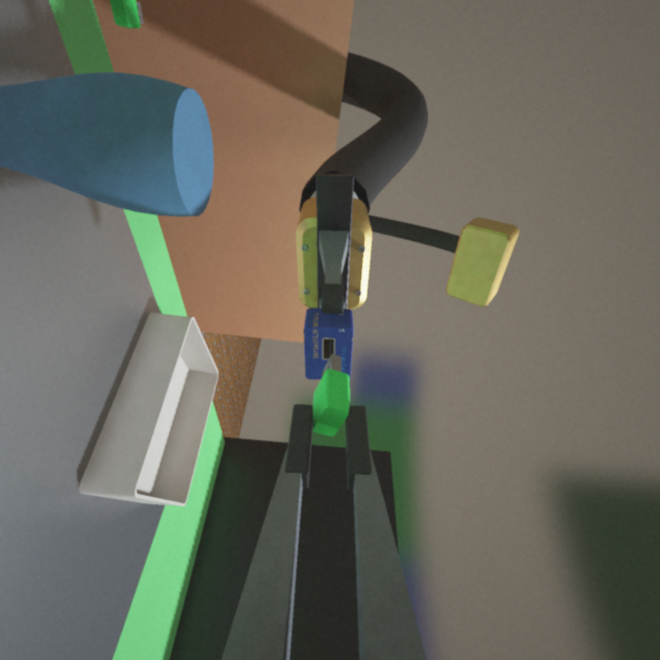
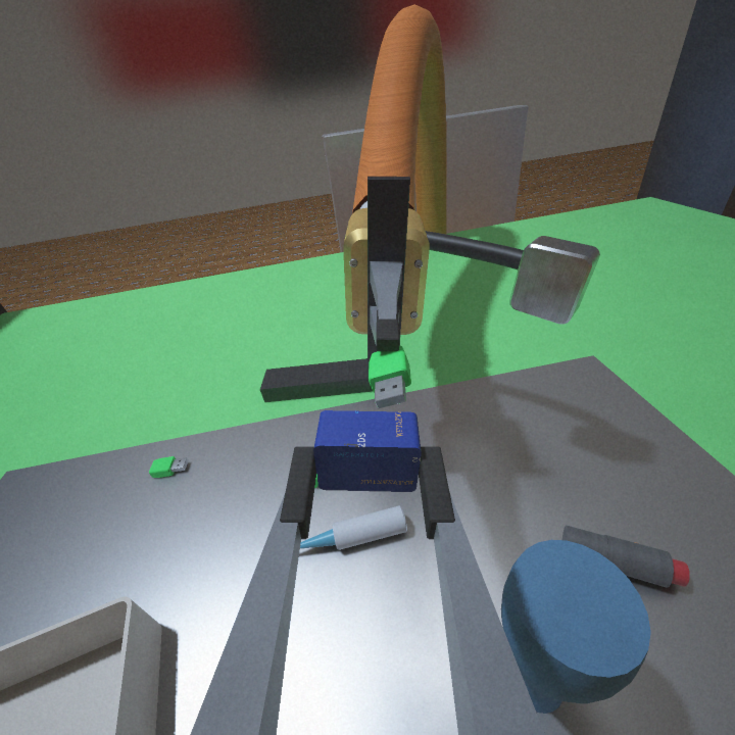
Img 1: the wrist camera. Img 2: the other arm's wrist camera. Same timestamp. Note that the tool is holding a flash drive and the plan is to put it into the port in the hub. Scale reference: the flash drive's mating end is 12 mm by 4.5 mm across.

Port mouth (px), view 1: (328, 349)
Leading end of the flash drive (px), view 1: (331, 364)
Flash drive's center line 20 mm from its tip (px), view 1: (330, 399)
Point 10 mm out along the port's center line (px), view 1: (328, 363)
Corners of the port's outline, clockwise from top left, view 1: (323, 338), (333, 339), (333, 358), (323, 358)
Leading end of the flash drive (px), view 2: (390, 401)
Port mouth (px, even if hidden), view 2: (379, 433)
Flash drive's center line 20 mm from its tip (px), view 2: (389, 370)
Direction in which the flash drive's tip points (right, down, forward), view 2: [-0.03, 0.60, -0.80]
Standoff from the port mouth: 15.8 mm
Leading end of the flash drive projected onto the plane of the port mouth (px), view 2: (391, 431)
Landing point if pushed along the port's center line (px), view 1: (331, 342)
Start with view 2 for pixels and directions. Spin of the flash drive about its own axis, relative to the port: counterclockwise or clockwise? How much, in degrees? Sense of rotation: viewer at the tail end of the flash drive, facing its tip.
21° clockwise
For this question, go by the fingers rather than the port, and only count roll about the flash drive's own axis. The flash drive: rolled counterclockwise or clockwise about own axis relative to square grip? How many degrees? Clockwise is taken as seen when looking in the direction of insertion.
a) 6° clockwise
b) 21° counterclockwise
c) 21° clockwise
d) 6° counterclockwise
c
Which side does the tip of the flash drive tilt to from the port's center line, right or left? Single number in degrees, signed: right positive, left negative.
0
